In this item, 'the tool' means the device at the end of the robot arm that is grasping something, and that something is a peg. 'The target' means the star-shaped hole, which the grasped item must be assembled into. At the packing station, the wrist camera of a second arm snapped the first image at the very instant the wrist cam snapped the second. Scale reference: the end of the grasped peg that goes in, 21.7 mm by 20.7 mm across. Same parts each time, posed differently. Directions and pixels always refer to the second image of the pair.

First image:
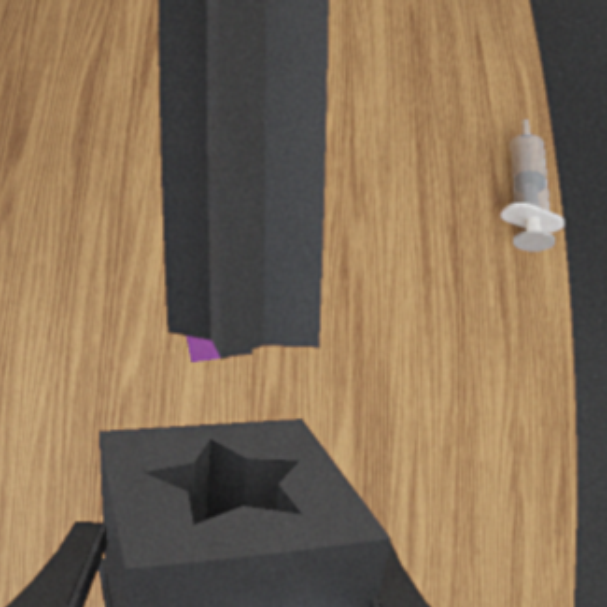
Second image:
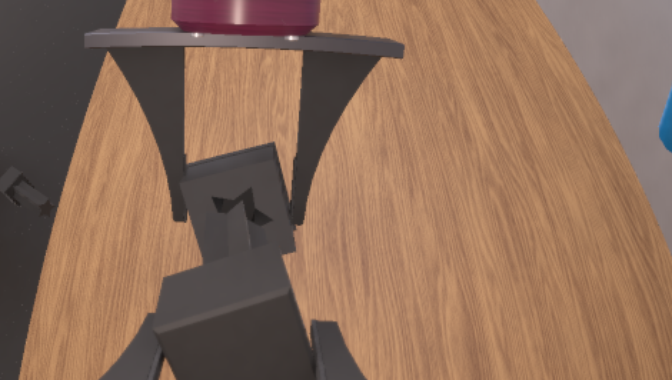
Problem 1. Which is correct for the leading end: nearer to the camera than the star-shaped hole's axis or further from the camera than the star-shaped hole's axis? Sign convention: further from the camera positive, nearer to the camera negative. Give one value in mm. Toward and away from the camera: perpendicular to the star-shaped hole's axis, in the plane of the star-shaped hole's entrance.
-4.2

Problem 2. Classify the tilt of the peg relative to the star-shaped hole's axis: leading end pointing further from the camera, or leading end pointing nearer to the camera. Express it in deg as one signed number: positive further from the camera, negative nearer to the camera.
1

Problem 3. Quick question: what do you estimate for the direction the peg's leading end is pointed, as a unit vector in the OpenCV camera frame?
[-0.09, -0.37, 0.93]

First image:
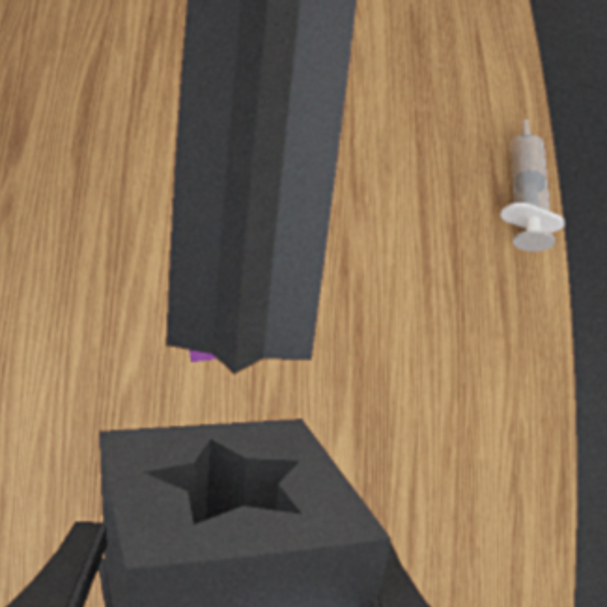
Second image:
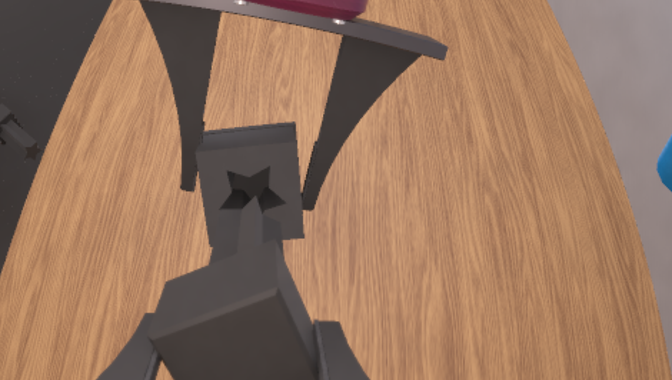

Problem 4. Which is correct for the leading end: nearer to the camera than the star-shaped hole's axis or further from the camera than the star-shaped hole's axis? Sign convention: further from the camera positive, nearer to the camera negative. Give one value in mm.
3.2

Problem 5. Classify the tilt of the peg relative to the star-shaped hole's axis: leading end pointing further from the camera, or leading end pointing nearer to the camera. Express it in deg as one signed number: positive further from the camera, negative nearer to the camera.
3

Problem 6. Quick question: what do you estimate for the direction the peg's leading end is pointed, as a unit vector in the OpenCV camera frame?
[-0.02, -0.39, 0.92]
